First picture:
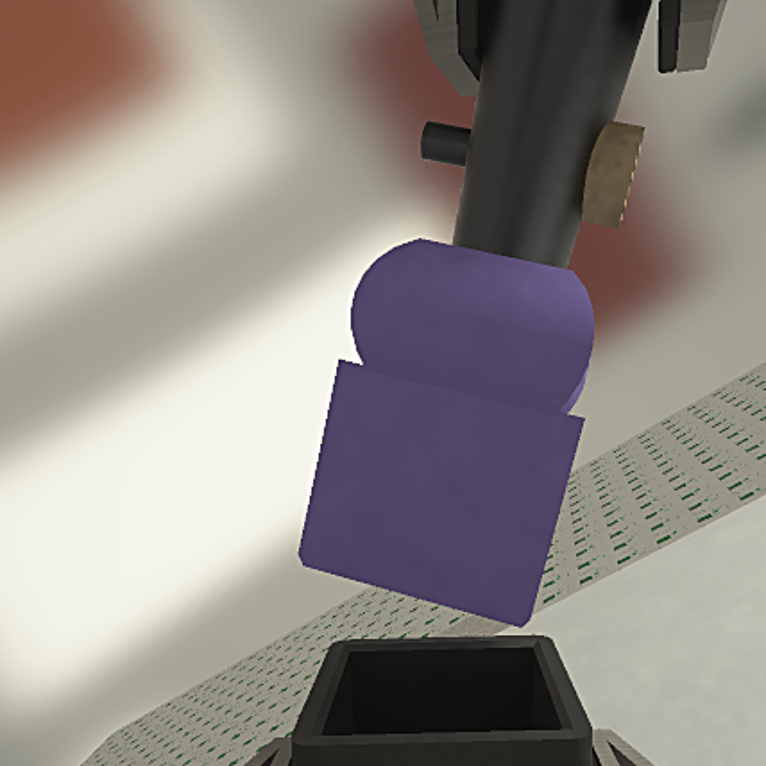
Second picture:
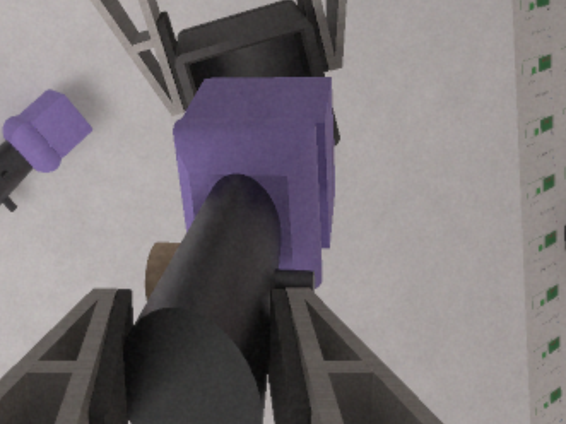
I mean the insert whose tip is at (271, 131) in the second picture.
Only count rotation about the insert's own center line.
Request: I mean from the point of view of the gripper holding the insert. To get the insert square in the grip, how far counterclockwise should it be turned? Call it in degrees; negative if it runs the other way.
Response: -6
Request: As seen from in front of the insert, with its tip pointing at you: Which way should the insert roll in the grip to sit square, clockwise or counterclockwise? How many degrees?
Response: 6° counterclockwise
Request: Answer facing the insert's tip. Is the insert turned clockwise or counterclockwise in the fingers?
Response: clockwise
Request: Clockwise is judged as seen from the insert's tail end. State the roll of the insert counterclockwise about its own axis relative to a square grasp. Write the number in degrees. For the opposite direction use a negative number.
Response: 6
